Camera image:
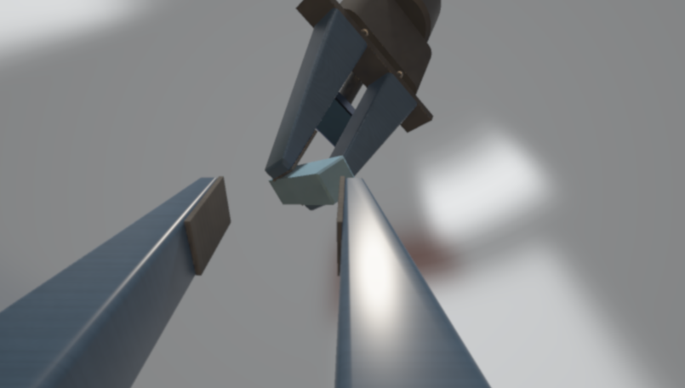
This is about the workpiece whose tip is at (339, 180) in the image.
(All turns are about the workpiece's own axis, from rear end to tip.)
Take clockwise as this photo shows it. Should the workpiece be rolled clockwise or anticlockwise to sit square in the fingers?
Anticlockwise
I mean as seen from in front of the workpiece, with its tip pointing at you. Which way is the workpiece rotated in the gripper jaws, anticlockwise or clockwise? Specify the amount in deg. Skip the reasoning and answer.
19° clockwise
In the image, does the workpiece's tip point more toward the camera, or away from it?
Toward
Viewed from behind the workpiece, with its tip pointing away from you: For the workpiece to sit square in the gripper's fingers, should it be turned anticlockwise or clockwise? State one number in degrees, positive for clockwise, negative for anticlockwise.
19
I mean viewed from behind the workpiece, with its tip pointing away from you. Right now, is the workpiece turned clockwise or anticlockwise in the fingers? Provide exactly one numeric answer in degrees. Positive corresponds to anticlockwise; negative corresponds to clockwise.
19
